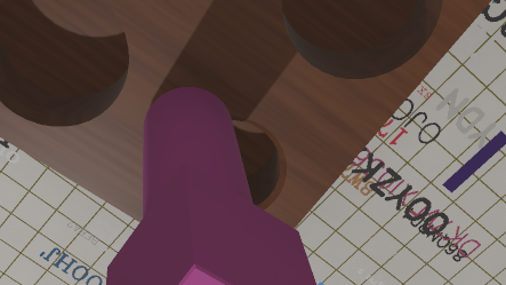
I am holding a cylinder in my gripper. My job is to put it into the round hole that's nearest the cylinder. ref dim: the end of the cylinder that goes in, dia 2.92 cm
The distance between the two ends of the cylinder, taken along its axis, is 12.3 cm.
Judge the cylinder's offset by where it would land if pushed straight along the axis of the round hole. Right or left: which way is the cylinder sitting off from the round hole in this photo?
left
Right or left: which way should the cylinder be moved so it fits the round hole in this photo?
right
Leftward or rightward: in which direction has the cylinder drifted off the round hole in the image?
Leftward
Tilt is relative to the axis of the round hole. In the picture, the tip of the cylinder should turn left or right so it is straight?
right
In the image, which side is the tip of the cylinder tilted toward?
Left
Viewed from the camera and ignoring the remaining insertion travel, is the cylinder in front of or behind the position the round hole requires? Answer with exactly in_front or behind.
in_front
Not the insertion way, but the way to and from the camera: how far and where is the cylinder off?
15.0 mm too close to the camera
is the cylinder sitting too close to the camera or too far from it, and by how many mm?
too close to the camera, 15.0 mm
